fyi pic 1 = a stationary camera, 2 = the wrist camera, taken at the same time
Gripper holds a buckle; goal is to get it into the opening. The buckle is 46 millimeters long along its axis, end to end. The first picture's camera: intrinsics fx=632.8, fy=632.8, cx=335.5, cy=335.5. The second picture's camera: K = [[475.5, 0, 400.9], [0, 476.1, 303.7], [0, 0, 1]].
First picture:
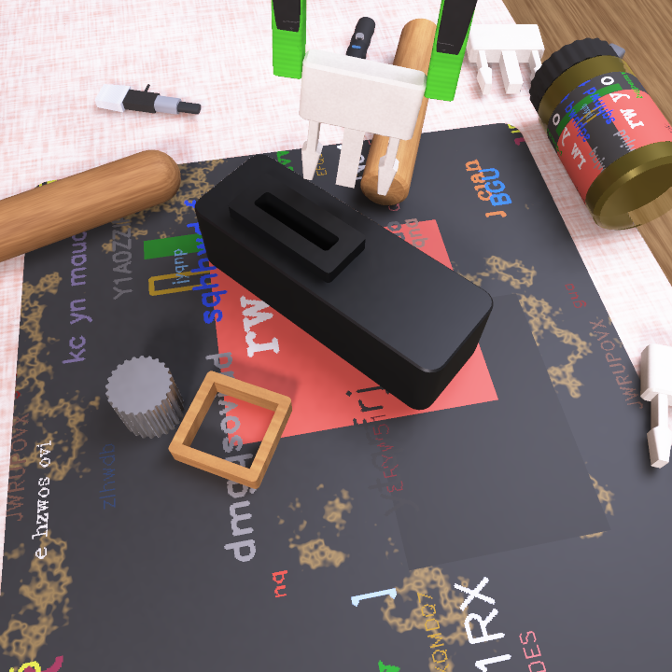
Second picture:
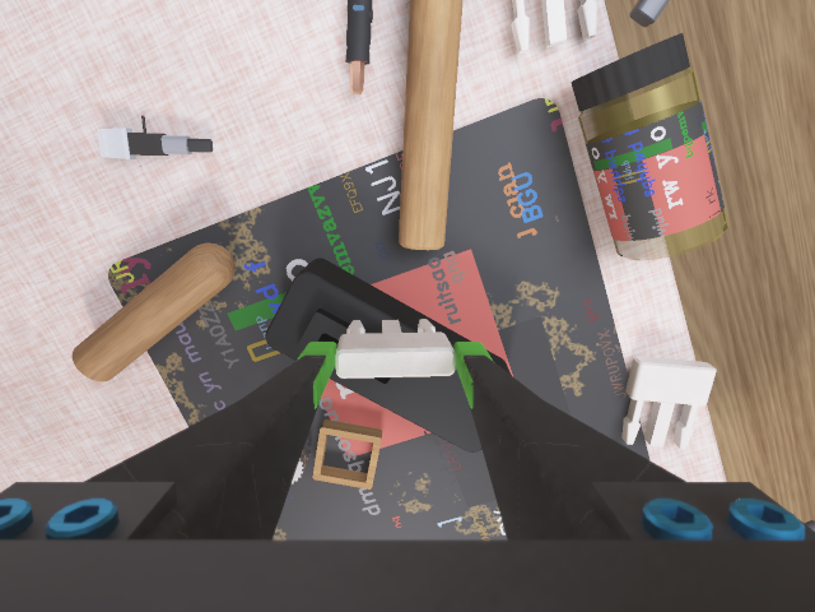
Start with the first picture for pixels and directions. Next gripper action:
Swing the buckle's rear end 6° left and 4° towards the camera, pivoting on its leading end. Roll it 30° clockwise, as seen from its rear end. Move the buckle 18.4 mm left and 13.3 mm towards the camera. Then push it straight in.

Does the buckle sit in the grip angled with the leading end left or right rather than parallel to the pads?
Left

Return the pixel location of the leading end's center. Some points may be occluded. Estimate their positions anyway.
(346, 181)

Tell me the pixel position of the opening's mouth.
(295, 220)

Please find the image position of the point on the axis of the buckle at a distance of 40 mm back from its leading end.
(363, 83)

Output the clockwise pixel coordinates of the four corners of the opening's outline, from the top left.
(252, 203), (267, 190), (340, 238), (326, 252)

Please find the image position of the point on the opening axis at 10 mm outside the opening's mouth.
(294, 201)

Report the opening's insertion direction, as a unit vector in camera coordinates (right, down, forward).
[-0.01, 0.50, 0.86]

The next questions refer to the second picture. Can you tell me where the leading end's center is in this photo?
(390, 327)

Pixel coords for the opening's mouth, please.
(355, 358)

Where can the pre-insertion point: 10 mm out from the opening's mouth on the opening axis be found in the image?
(352, 368)

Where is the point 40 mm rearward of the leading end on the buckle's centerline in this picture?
(395, 358)

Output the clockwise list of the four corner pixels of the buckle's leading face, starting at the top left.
(352, 320), (427, 318), (427, 334), (352, 335)

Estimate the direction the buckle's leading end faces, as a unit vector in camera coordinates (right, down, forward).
[-0.07, -0.20, 0.98]

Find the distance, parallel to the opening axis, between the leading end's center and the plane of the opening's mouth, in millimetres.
5.8 mm

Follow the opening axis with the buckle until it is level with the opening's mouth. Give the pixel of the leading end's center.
(390, 322)

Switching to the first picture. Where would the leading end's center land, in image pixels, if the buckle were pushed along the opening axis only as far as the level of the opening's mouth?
(345, 192)
